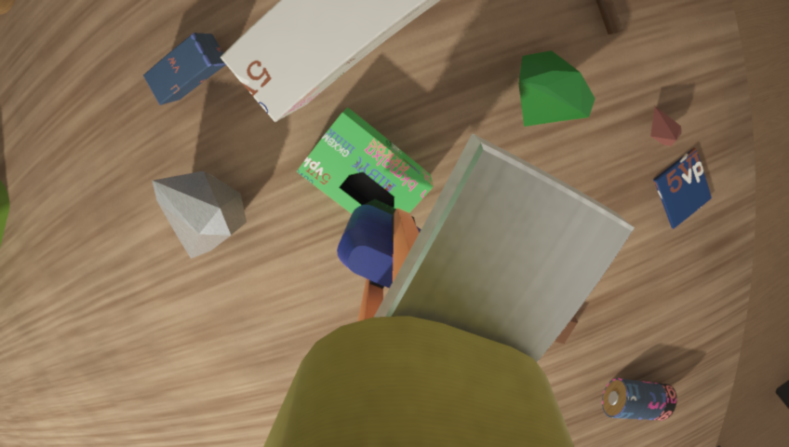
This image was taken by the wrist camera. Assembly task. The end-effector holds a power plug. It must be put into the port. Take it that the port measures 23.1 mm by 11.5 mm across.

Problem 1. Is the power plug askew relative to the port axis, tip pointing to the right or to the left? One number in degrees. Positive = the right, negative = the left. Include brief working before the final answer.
Tip at (388, 220)
30 mm back along its center line: (382, 255)
If it were straight, that would be at (386, 258)
The difference has a component of 4.2 px to the left
At about 3.25 px/mm, that's 4.2 / 3.25 = 1.3 mm
Its back end leans asin(1.3 / 30) = 2° that way, so its tip points to the right
Answer: 2

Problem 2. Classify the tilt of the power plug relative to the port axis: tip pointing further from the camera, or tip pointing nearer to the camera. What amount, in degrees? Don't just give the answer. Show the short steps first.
If it were straight, the power plug would be seen about 23° from end-on
It's seen about 21° from end-on
Its back end leans 23 - 21 = 2° nearer to the camera, so its tip points further from the camera
Answer: 2° further

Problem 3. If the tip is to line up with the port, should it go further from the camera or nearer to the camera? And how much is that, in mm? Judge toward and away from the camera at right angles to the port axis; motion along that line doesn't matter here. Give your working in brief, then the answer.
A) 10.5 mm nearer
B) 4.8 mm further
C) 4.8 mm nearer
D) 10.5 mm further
Tip at (388, 220), port at (370, 194)
Gap along the axis ≈ 12.8 mm
Pushed straight in, it lands at (389, 208)
Its miss has a component of 11.2 px further from the camera
Scale that way ≈ 2.34 px/mm
Offset = 11.2 / 2.34 = 4.8 mm
Answer: C

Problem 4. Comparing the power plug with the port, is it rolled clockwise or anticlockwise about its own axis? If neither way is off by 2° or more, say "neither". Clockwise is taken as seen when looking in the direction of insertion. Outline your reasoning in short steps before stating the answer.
Across its tip, its midline runs from (360, 208) to (415, 233)
Matched to the port, that would run from (364, 201) to (411, 239)
So it's rolled about 15° anticlockwise
Answer: Anticlockwise

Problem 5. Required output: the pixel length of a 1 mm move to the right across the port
2.5

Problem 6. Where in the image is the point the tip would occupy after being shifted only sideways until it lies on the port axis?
(367, 206)
